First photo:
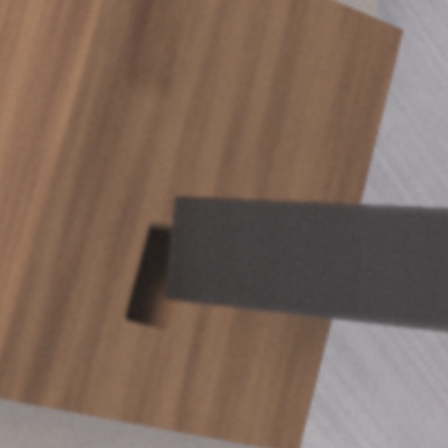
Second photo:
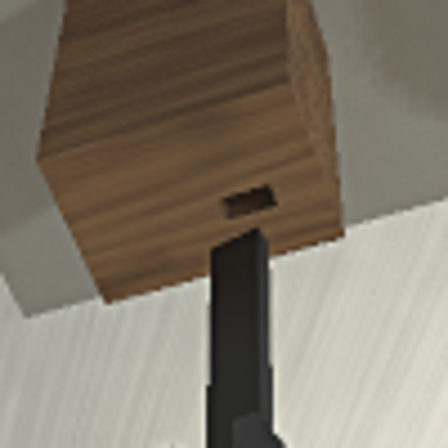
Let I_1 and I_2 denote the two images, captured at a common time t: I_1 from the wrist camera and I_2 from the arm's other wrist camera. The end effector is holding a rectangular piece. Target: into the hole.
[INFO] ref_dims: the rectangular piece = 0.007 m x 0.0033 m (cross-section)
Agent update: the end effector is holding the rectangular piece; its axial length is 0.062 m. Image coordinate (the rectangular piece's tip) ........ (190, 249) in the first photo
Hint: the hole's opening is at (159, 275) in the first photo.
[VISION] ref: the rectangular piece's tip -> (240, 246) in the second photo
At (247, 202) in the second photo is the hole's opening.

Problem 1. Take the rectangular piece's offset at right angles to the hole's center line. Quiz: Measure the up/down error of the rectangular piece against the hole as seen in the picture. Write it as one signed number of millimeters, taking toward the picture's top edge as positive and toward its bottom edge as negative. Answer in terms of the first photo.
+2.0 mm

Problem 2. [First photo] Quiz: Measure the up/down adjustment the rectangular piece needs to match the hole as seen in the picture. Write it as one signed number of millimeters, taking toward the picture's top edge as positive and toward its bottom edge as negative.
-2.0 mm

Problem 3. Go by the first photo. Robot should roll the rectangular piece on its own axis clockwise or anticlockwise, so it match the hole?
clockwise

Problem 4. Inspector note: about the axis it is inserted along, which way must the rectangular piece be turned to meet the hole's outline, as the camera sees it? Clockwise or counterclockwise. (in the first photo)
clockwise

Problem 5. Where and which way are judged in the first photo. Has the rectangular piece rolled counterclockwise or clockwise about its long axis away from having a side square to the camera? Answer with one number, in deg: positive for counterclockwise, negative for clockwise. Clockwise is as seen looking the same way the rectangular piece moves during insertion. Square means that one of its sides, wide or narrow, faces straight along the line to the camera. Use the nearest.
0

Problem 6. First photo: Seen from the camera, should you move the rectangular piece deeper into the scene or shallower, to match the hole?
Deeper

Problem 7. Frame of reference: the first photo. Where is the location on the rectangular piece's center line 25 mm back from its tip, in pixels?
(417, 267)

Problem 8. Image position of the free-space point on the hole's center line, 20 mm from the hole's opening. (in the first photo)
(323, 291)

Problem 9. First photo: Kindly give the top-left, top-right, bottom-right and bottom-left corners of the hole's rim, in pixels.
(150, 219), (195, 232), (169, 330), (123, 320)

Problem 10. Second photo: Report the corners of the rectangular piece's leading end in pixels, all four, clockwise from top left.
(210, 247), (258, 225), (270, 244), (222, 266)

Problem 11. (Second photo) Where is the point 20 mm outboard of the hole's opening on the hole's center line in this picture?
(248, 290)

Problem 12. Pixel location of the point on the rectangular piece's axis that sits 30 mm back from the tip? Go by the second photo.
(239, 390)

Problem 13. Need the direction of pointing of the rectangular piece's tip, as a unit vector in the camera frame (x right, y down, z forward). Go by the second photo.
[0.00, -0.65, 0.76]

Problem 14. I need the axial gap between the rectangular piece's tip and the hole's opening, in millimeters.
6.6 mm

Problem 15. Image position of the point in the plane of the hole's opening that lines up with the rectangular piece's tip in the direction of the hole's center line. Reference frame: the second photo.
(240, 218)

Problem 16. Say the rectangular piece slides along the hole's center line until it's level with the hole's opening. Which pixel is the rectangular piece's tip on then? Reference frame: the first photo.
(140, 245)
